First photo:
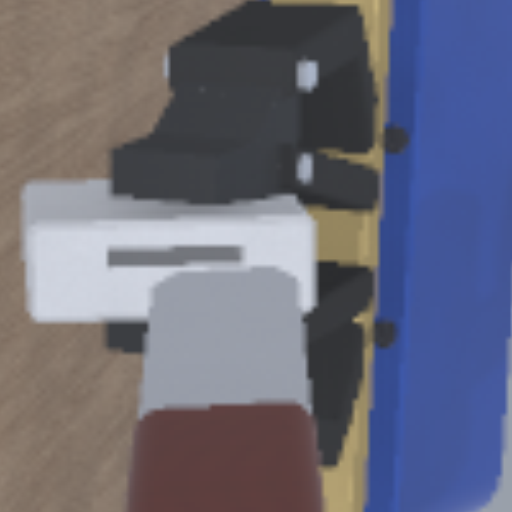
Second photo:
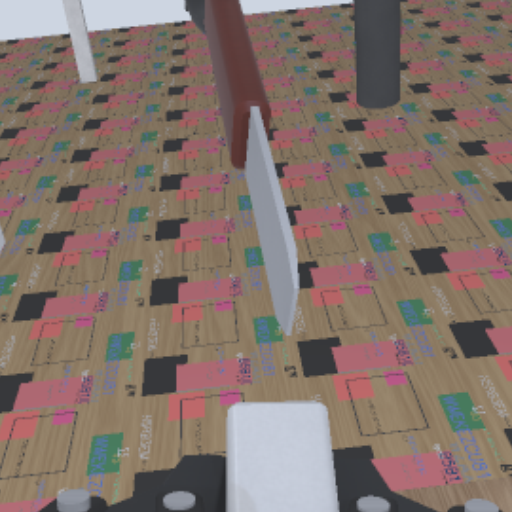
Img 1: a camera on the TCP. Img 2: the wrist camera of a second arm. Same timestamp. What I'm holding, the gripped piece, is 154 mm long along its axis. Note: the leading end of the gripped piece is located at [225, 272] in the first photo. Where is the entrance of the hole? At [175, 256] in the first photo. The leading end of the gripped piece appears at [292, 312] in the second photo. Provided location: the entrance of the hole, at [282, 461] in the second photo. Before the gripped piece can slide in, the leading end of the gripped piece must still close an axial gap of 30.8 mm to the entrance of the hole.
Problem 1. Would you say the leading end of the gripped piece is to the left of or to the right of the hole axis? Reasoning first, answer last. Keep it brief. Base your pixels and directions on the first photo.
Tip at [225, 272], hole at [175, 256]
Gap along the axis ≈ 30.8 mm
Pushed straight in, it lands at [203, 231]
Its miss has a component of 28.0 px to the right
Scale that way ≈ 6.47 px/mm
Offset = 28.0 / 6.47 = 4.3 mm
=> right
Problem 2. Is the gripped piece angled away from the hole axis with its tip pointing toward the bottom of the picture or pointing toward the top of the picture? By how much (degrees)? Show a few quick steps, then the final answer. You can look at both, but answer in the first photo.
Tip at [225, 272]
50 mm back along its center line: [225, 396]
If it were straight, that would be at [270, 358]
The difference has a component of 37.4 px toward the bottom of the picture
At about 8.18 px/mm, that's 37.4 / 8.18 = 4.6 mm
Its tail end leans asin(4.6 / 50) = 5° that way, so its tip points toward the top of the picture
=> up, 5 degrees
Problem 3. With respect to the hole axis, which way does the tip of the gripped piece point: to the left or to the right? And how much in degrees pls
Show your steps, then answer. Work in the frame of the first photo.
Tip at [225, 272]
50 mm back along its center line: [225, 396]
If it were straight, that would be at [270, 358]
The difference has a component of 45.1 px to the left
At about 8.39 px/mm, that's 45.1 / 8.39 = 5.4 mm
Its tail end leans asin(5.4 / 50) = 6° that way, so its tip points to the right
=> right, 6 degrees
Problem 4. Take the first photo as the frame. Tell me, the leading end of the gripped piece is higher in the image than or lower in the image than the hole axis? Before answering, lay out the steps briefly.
Tip at [225, 272], hole at [175, 256]
Gap along the axis ≈ 30.8 mm
Pushed straight in, it lands at [203, 231]
Its miss has a component of 24.0 px toward the top of the picture
Scale that way ≈ 6.41 px/mm
Offset = 24.0 / 6.41 = 3.7 mm
=> higher
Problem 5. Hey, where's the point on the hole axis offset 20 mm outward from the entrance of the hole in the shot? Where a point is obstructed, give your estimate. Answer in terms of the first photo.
[187, 283]
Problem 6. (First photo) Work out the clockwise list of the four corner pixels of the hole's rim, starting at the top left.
[107, 249], [243, 244], [243, 263], [108, 267]
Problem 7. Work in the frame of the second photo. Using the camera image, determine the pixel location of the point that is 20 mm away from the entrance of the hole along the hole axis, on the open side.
[275, 369]
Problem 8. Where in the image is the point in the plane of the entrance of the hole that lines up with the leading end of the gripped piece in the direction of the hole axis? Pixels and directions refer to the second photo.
[304, 450]
